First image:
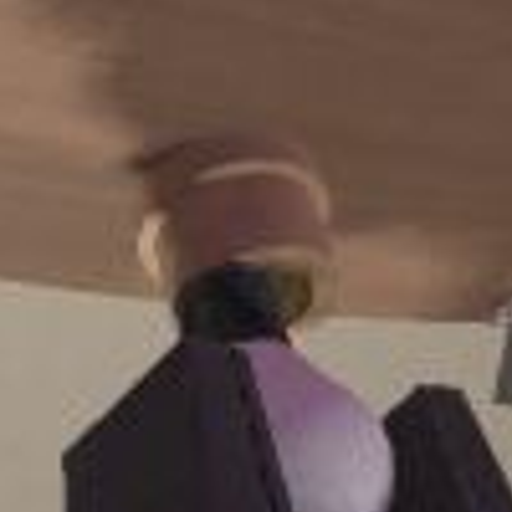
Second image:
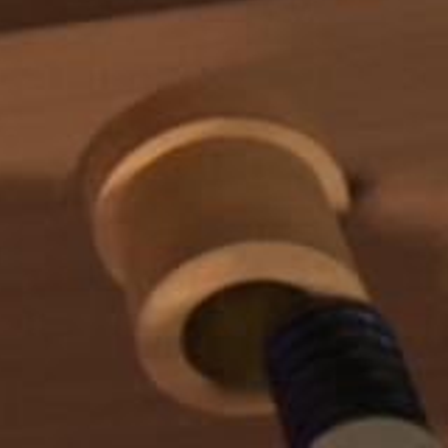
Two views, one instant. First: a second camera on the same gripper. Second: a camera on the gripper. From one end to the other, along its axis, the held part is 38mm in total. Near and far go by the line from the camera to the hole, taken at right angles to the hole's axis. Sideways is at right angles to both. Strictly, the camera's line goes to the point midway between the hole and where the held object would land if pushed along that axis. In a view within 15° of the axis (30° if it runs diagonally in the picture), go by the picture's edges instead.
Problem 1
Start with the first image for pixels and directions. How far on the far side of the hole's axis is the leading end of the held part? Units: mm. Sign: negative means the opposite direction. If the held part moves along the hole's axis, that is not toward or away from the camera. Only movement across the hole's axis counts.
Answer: -5.2
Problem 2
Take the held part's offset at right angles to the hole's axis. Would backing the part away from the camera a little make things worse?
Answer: No
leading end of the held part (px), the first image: (221, 294)
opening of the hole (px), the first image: (260, 307)
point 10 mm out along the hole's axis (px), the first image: (279, 372)
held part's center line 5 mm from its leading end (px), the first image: (231, 326)
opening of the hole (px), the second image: (254, 334)
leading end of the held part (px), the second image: (325, 342)
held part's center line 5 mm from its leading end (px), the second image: (342, 393)
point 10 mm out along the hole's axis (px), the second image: (285, 439)
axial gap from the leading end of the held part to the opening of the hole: 0.1 mm
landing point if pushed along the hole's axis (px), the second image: (324, 341)
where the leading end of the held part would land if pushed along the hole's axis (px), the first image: (221, 293)
